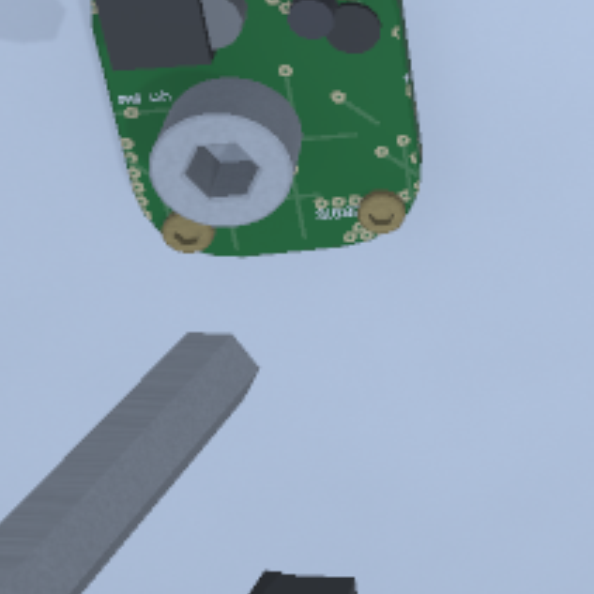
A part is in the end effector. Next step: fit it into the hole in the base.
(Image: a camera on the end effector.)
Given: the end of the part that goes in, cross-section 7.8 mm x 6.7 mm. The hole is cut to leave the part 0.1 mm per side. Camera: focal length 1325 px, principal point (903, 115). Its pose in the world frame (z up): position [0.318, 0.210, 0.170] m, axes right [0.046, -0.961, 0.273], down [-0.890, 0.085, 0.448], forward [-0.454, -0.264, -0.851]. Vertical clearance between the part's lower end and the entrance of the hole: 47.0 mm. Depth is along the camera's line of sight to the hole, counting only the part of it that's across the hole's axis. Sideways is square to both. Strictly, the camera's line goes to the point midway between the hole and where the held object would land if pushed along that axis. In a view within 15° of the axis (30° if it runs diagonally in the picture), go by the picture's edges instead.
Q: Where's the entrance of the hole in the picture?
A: (221, 173)
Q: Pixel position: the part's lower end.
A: (218, 363)
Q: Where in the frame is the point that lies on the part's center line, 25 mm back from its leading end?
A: (42, 557)
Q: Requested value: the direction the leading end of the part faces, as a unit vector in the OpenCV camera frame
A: [0.02, -0.38, 0.93]
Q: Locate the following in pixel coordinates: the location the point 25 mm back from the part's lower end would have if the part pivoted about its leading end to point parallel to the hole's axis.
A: (160, 573)
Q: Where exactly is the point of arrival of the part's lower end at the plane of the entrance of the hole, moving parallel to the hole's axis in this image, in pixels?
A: (284, 122)
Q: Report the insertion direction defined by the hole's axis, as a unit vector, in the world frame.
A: [0.00, 0.00, -1.00]
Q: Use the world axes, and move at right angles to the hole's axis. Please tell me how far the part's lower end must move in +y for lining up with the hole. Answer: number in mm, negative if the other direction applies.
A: 8
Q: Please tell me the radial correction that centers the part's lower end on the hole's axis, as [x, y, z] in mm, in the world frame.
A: [-6.0, 7.9, 0.0]
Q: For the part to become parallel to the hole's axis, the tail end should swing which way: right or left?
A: right
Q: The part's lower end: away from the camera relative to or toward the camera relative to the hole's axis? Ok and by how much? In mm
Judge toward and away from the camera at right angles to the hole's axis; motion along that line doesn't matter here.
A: toward, 9 mm
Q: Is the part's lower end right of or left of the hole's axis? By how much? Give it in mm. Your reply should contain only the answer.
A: right, 5 mm
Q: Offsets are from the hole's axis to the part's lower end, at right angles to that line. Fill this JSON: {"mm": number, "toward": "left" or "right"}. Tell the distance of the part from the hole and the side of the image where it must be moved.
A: {"mm": 5, "toward": "left"}
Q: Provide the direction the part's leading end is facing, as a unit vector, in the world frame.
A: [-0.08, -0.29, -0.95]
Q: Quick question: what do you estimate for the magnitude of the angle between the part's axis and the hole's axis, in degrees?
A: 18 degrees
